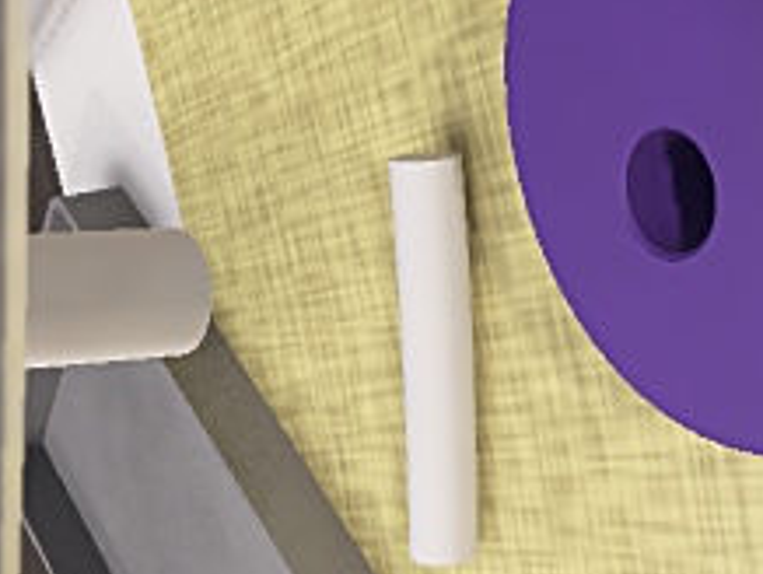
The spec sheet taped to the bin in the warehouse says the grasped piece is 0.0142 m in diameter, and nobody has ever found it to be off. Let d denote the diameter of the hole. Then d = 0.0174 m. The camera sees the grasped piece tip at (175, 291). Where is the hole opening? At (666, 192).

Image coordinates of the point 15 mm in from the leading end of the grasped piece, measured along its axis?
(59, 298)

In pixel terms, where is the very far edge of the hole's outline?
(623, 201)

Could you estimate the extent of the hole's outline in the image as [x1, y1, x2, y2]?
[621, 129, 712, 255]

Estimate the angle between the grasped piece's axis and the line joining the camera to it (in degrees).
56°

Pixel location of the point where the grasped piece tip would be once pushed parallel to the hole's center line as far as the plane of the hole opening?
(657, 186)

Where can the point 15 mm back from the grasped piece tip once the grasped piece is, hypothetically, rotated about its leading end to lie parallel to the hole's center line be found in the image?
(56, 316)

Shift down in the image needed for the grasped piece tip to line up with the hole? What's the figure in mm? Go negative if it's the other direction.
1

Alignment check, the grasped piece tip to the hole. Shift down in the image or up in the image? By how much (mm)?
down, 1 mm

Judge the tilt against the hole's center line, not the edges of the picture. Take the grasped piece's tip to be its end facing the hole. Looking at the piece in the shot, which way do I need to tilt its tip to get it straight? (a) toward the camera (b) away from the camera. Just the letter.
a

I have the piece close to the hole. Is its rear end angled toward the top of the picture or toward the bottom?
Top

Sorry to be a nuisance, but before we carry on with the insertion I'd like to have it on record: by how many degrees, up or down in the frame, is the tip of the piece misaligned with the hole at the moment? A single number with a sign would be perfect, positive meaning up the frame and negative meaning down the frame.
-7°

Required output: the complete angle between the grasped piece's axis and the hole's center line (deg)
8°
